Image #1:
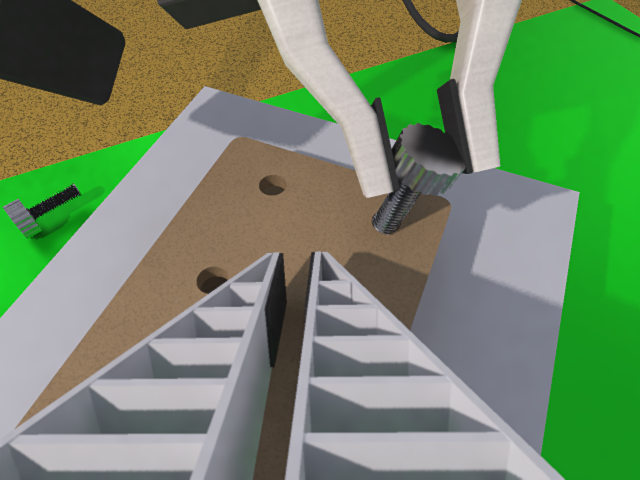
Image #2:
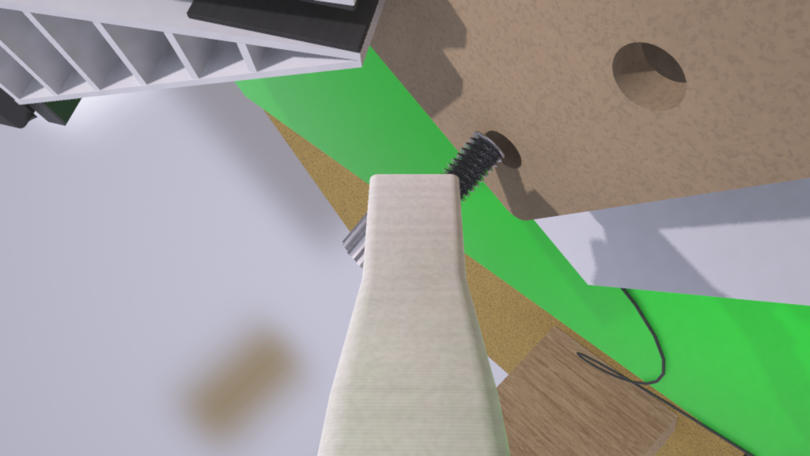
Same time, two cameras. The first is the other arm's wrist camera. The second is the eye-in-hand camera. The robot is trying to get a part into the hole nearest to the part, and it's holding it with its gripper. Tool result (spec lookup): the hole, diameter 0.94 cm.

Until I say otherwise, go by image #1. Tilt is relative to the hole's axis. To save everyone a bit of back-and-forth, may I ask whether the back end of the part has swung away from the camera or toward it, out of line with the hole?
Away
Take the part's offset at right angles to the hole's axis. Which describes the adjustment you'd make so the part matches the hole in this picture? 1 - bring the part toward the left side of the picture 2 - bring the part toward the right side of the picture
2
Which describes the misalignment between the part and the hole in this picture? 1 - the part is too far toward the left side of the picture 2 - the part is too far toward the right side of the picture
1
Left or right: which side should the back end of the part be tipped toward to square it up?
Left
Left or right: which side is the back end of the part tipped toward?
Right
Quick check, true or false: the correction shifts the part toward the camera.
False
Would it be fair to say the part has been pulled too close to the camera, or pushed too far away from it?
pulled
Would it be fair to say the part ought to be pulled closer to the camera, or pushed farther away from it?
pushed
